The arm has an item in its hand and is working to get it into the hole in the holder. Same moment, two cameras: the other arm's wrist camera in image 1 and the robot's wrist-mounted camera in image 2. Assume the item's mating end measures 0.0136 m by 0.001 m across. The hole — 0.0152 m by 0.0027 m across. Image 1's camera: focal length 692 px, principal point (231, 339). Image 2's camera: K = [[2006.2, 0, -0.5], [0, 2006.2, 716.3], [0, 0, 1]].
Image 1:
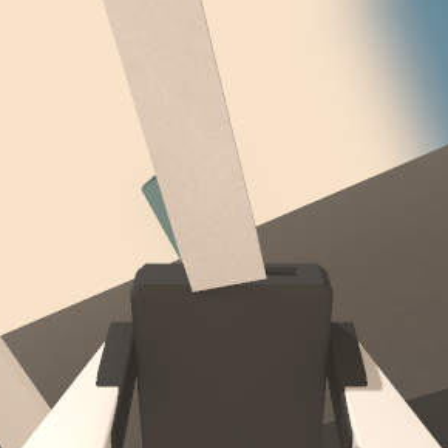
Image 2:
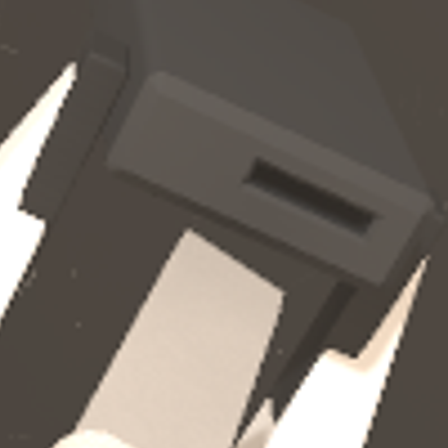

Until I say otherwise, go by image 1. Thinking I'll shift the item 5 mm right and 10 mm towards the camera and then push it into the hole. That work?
Not yet. That move goes the wrong way. Tilt the item's tail end 14 degrees right, pivoting on its leading end. Roll it 5 degrees counterclockwise, as seen from its tail end. Shift the item 5 mm right and 10 mm away from the camera. Then slide it straight in.
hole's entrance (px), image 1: (255, 271)
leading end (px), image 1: (229, 284)
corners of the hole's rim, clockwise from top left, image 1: (215, 268), (295, 268), (296, 274), (214, 274)
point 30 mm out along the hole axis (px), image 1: (258, 105)
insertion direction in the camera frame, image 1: [0.00, 0.87, 0.49]
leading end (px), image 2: (234, 263)
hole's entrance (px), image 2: (311, 202)
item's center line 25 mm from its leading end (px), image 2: (203, 333)
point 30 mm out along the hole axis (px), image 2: (347, 308)
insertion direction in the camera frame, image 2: [0.01, -0.57, 0.82]
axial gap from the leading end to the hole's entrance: 2 mm
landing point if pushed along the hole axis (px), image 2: (233, 257)
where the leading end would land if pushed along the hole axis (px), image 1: (229, 293)
